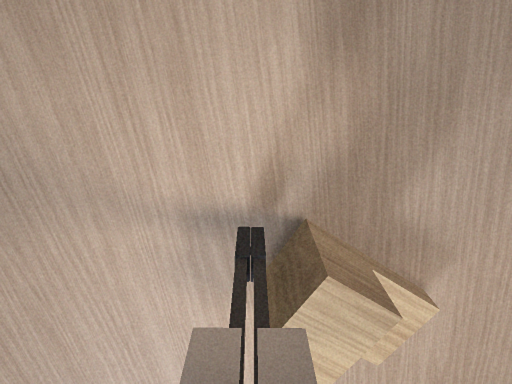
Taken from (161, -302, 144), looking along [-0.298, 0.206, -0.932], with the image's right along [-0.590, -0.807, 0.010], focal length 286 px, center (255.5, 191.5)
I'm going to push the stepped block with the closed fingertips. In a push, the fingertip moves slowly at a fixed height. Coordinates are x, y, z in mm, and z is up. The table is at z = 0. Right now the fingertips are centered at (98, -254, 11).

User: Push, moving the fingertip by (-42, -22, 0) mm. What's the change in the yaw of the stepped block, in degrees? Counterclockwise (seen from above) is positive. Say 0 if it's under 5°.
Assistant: -16

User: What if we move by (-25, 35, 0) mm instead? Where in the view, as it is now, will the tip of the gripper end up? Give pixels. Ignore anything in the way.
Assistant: (228, 299)

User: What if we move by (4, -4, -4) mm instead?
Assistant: (251, 225)

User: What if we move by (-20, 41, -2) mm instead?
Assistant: (214, 296)

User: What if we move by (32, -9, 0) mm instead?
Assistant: (227, 184)

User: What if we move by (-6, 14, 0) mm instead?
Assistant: (236, 258)
